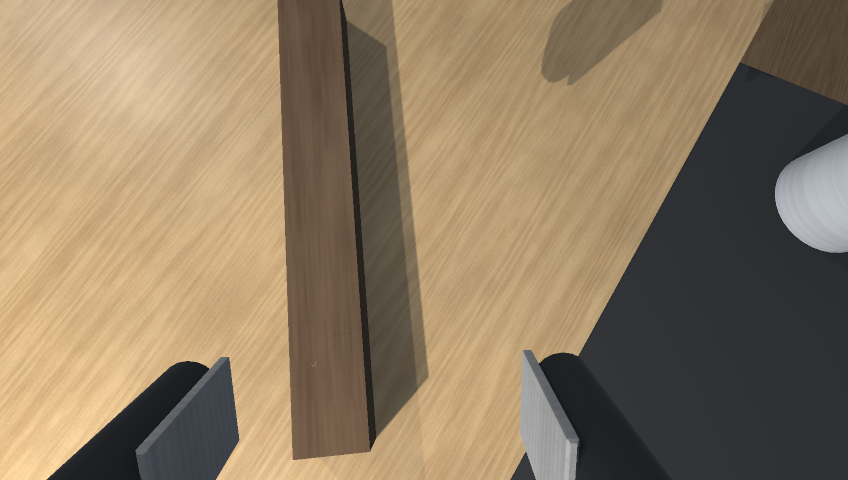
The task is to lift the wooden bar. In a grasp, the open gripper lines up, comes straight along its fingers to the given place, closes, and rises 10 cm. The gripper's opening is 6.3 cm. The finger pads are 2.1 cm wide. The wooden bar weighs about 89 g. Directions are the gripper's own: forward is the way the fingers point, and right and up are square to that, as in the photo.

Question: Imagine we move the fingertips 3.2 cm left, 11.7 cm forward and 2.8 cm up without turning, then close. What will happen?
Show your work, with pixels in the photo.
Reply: Open fingertips: (259, 203) and (395, 201)
Their height above the table: 1.0 cm
Way in: clear.
The fingers overlap it by 2.0 cm from their tips.
Width at the pads: 3.0 cm
Once gripped, the pads press on it head-on.
Weight: about 89 g
Center of mass: (324, 203)
The pads can hold that.
Answer: It's held firmly, and lifts cleanly.

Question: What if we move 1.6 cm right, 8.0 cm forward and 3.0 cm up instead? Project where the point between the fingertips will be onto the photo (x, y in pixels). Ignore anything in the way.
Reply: (435, 206)

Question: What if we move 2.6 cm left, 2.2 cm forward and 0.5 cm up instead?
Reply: (288, 336)

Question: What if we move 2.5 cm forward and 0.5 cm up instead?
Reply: (385, 328)

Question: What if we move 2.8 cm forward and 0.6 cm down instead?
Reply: (387, 358)

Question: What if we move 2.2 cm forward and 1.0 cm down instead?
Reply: (386, 383)

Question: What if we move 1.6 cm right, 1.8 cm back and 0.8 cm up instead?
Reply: (457, 409)
